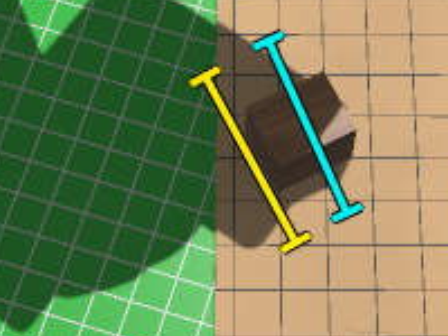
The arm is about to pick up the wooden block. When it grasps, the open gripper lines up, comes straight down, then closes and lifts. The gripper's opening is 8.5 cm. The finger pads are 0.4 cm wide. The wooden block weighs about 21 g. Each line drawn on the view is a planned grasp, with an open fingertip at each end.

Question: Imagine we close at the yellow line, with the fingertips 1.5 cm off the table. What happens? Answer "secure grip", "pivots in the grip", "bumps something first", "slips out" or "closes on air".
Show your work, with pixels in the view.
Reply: Open fingertips: (205, 76) and (295, 242)
Way in: clear.
Between the pads: nothing. They close 0.4 cm to the side of it.
Answer: closes on air
